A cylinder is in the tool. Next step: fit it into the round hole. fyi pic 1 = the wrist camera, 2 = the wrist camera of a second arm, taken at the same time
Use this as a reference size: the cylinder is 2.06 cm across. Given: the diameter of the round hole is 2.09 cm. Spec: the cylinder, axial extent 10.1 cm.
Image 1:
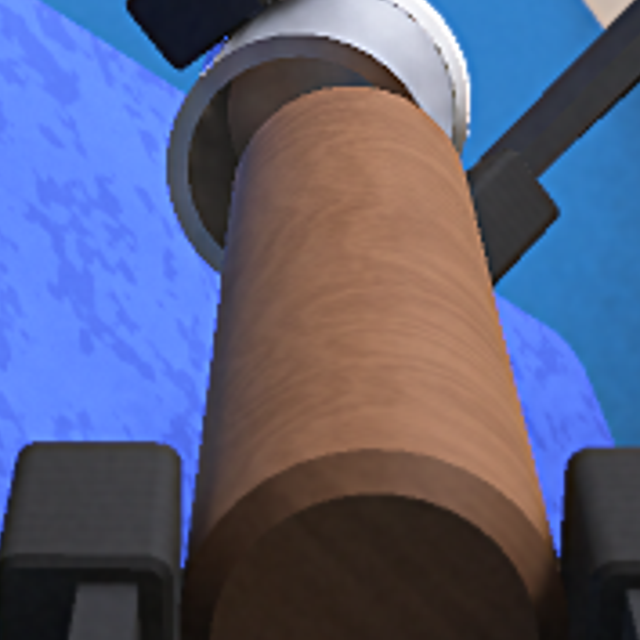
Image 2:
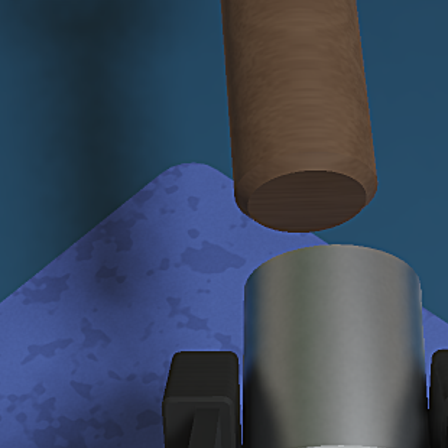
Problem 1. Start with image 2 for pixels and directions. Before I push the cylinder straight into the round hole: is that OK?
Not yet. Swing the cylinder's rear end 4 deg to the right and 4 deg away from the viewer, pivoting on its tip. Move the cylinder 3 mm to the right and 5 mm away from the viewer. Then push it straight in.
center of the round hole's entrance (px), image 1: (300, 171)
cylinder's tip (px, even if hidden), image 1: (349, 199)
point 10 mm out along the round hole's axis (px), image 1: (287, 195)
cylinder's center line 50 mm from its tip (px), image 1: (358, 364)
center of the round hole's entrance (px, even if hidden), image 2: (332, 292)
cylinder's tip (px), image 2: (307, 203)
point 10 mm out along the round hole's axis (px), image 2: (330, 232)
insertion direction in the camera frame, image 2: [0.00, 0.92, -0.38]
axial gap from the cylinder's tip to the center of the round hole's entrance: 12 mm
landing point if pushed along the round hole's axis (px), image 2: (308, 276)
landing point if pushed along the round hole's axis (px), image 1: (361, 171)

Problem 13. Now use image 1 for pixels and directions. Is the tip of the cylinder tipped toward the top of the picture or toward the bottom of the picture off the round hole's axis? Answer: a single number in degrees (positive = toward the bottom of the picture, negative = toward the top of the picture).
0
